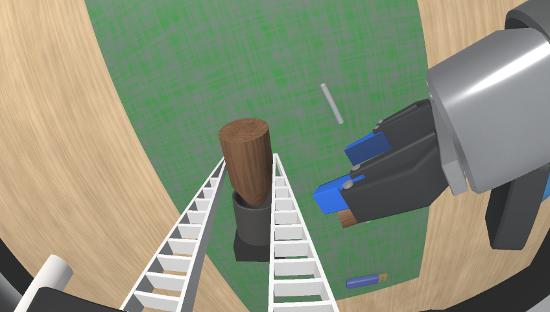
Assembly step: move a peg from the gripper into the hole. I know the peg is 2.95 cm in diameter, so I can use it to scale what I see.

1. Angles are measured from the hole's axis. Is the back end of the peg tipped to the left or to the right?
left

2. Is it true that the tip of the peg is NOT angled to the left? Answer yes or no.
yes

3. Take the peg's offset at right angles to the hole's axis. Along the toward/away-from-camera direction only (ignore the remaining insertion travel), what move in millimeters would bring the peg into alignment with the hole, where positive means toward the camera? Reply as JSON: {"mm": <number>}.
{"mm": -8}

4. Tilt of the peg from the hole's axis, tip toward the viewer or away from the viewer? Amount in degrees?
6 degrees away

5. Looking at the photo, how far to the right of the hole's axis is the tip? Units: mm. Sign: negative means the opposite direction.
-1
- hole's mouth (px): (257, 193)
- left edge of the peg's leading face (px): (246, 199)
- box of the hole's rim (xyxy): [235, 181, 278, 207]
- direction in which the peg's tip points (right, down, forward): [0.10, 0.82, 0.56]
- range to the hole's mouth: 18.8 cm
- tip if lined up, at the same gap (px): (256, 191)
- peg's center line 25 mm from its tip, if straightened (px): (253, 167)
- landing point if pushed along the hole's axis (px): (256, 200)
